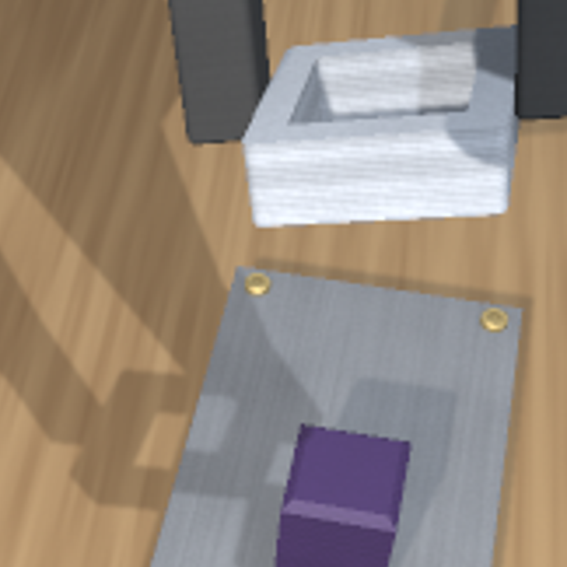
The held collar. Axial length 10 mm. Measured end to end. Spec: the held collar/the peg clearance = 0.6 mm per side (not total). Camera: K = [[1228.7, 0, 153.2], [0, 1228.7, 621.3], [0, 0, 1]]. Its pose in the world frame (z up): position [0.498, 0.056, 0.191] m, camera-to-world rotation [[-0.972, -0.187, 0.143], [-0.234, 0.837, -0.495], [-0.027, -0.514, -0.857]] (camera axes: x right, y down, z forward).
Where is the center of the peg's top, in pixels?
[348, 470]

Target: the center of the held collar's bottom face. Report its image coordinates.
[391, 165]

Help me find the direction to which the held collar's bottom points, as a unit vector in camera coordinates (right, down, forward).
[0.18, 0.72, 0.67]

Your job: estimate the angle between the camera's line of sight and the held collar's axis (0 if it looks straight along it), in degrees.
66°

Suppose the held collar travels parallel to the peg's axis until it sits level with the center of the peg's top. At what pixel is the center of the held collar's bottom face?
[341, 463]

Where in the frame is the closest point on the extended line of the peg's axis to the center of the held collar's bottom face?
[400, 173]

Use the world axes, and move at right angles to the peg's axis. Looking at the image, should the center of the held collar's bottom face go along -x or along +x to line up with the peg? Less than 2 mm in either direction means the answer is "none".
none

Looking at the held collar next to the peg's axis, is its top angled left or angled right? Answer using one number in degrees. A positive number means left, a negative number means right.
+12

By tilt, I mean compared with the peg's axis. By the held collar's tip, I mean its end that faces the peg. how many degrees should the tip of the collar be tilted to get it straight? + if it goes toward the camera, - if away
-14°

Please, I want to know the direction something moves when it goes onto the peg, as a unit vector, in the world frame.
[0.00, 0.00, -1.00]

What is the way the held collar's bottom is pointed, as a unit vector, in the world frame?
[-0.22, 0.23, -0.95]

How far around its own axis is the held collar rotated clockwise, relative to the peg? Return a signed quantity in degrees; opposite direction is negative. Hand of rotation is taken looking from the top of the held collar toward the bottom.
0
